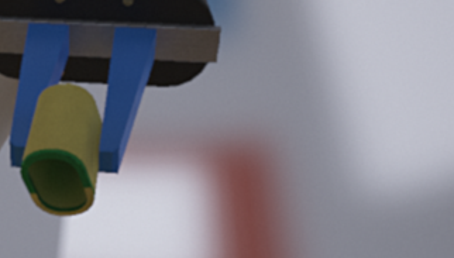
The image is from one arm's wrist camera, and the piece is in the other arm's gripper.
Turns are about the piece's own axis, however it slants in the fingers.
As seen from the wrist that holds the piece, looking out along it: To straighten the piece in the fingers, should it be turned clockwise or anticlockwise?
anticlockwise

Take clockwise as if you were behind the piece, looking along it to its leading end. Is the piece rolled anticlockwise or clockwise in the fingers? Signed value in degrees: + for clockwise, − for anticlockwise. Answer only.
15

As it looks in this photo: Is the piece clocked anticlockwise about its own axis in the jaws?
yes
